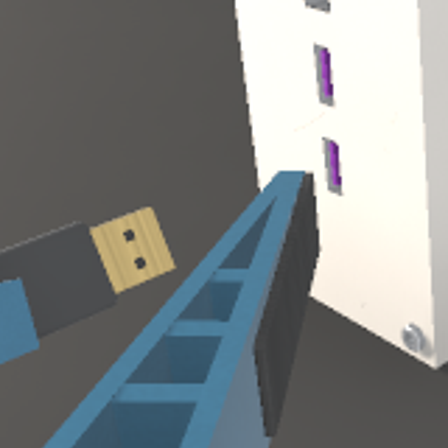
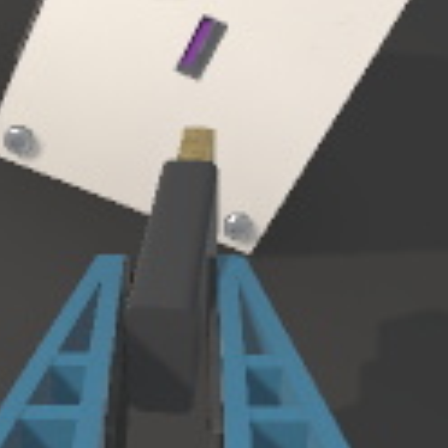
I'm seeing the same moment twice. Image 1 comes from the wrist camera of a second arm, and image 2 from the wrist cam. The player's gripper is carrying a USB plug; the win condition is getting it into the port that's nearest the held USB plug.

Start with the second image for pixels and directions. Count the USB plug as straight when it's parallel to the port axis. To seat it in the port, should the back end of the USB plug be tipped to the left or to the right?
right

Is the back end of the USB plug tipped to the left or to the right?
left

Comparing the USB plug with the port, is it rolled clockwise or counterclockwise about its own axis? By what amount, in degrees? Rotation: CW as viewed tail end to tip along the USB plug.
Counterclockwise, 25 deg

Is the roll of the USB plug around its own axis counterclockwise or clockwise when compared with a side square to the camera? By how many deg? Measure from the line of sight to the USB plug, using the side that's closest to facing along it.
Counterclockwise, 9 deg

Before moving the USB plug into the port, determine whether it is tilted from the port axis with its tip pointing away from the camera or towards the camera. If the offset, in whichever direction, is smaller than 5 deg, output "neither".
neither

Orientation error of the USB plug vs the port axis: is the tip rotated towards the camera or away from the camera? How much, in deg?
0 deg
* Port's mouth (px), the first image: (332, 166)
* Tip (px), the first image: (160, 237)
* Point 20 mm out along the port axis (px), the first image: (253, 199)
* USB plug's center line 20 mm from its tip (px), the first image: (53, 281)
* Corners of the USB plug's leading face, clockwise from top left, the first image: (144, 208), (151, 206), (176, 268), (168, 268)
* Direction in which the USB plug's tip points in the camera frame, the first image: [0.76, -0.35, 0.55]
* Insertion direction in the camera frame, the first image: [0.71, -0.34, 0.62]
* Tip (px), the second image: (199, 162)
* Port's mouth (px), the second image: (201, 48)
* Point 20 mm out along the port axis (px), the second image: (200, 98)
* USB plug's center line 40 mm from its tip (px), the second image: (163, 343)
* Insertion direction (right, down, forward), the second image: [0.04, -0.61, 0.79]
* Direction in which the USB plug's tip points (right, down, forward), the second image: [0.13, -0.61, 0.78]
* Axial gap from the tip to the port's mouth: 40.6 mm
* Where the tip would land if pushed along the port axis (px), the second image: (202, 48)
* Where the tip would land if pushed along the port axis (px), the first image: (333, 166)
